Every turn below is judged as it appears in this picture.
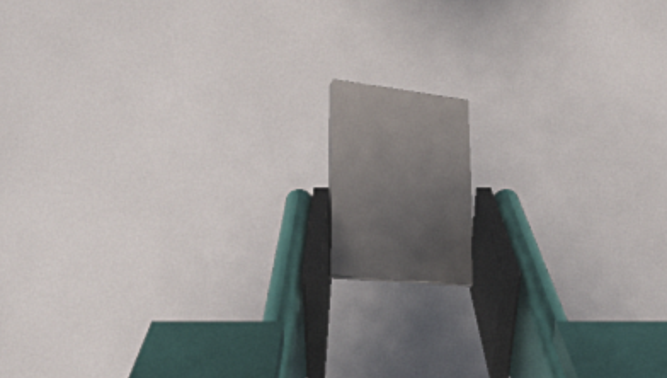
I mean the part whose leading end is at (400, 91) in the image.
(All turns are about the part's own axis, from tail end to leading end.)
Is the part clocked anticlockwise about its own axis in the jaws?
No
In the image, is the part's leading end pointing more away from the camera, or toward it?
Away
